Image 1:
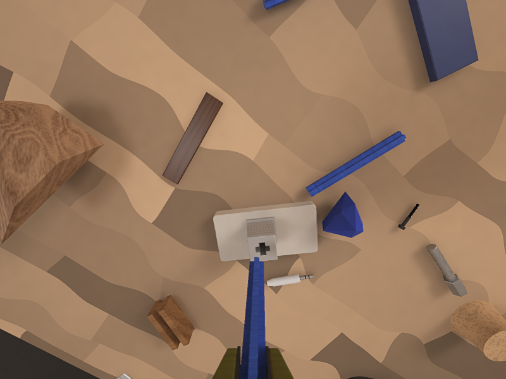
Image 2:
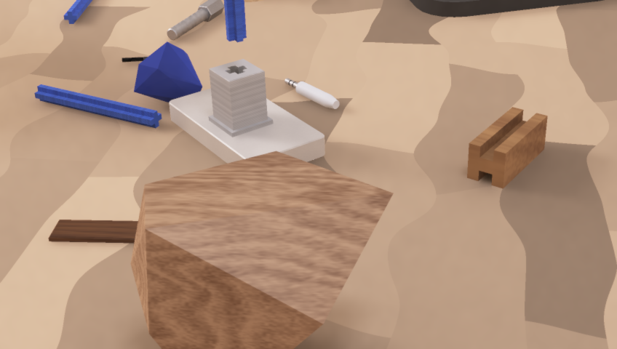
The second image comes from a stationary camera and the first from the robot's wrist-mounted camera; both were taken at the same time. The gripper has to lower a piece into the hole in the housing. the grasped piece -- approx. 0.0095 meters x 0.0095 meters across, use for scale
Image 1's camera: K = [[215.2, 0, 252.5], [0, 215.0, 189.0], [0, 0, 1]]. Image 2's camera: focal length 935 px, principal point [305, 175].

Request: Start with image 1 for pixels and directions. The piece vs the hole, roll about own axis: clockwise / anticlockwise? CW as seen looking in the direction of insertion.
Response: clockwise
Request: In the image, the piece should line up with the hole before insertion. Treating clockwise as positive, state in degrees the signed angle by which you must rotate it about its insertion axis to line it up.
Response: -7°
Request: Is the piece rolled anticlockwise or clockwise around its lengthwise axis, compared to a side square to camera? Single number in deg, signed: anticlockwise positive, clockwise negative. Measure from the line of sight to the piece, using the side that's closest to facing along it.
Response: 1
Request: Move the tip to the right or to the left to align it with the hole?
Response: right
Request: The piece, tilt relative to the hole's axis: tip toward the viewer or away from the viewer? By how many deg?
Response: 0 degrees
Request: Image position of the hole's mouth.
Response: [262, 249]
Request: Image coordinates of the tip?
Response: [256, 263]
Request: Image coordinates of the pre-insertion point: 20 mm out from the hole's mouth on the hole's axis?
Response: [263, 265]
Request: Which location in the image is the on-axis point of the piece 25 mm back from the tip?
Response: [255, 290]
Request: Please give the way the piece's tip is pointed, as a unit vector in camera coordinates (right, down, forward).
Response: [0.04, -0.27, 0.96]
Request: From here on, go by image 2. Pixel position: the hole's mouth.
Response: [236, 69]
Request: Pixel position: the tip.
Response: [236, 38]
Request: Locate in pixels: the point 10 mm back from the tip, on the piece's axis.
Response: [235, 19]
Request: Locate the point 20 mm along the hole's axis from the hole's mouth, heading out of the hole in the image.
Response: [233, 33]
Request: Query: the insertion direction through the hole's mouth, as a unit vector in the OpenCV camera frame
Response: [0.04, 0.87, 0.50]
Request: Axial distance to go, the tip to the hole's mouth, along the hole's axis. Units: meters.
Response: 0.019 m
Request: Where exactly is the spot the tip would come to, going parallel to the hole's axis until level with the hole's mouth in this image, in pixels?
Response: [239, 72]
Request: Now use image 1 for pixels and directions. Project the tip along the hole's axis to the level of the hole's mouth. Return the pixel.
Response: [256, 248]
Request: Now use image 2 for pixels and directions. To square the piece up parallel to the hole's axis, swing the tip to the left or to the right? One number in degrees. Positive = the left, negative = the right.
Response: -1
